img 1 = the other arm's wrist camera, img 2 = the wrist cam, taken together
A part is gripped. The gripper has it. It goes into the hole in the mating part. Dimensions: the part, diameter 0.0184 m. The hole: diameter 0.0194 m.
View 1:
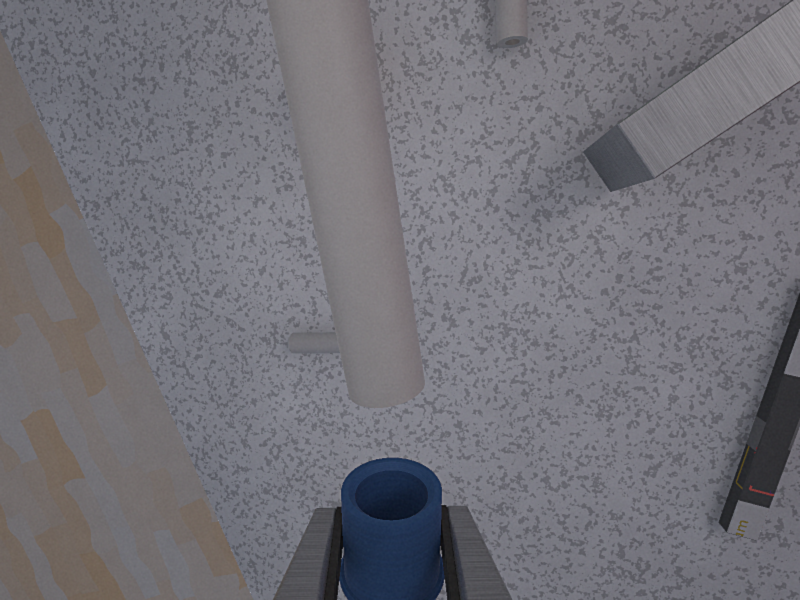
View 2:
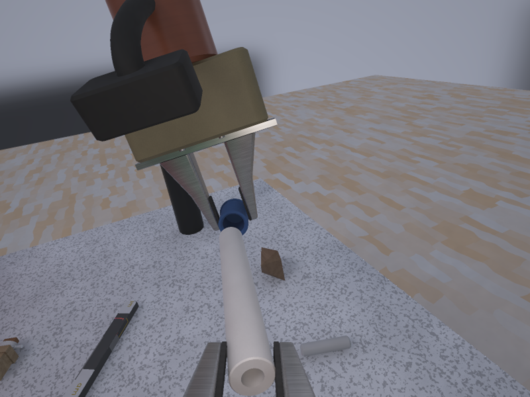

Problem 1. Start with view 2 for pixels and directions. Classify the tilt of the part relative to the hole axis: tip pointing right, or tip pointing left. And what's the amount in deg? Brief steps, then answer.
Tip at [230, 237]
50 mm back along its center line: [235, 268]
If it were straight, that would be at [225, 274]
The difference has a component of 9.6 px right
At about 1.57 px/mm, that's 9.6 / 1.57 = 6.1 mm
Its tail end leans asin(6.1 / 50) = 7° that way, so its tip points left
Answer: left, 7°
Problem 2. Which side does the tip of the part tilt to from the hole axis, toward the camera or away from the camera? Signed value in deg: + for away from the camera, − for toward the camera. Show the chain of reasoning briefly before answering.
Tip at [230, 237]
50 mm back along its center line: [235, 268]
If it were straight, that would be at [225, 274]
The difference has a component of 6.0 px toward the camera
At about 1.34 px/mm, that's 6.0 / 1.34 = 4.5 mm
Its tail end leans asin(4.5 / 50) = 5° that way, so its tip points away from the camera
Answer: 5
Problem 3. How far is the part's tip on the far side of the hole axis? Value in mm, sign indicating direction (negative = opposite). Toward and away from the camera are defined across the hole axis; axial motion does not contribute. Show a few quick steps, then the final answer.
View 2: tip at [230, 237], hole at [233, 224]
View 1: tip at [386, 386], hole at [391, 488]
Let g be the gap along the axis, d the offset away from view 2's camera, and s the offset to the right in view 2
s ≈ -0.5 mm
In view 2 it looks 10.5 mm out along the axis: 0.43 g + 0.9 d = 10.5
In view 1 it looks 22.4 mm out along the axis: 0.78 g + 0.56 d + 0.29 s = 22.4
Solving: g = 31.2 mm, d = -3.3 mm
Answer: -3.3
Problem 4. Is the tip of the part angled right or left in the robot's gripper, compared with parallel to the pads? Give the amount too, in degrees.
left, 8°
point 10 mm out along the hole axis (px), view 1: [391, 455]
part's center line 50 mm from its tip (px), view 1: [348, 172]
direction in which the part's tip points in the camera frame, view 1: [0.15, 0.94, 0.32]
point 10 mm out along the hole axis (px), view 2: [232, 229]
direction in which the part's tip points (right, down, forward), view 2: [-0.17, -0.28, 0.95]
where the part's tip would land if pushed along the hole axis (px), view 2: [233, 221]
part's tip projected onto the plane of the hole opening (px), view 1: [387, 496]
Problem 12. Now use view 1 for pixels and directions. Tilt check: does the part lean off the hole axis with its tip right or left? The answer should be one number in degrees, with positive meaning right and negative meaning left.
9
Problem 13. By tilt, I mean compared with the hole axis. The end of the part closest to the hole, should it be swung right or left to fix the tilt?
It should be swung left.
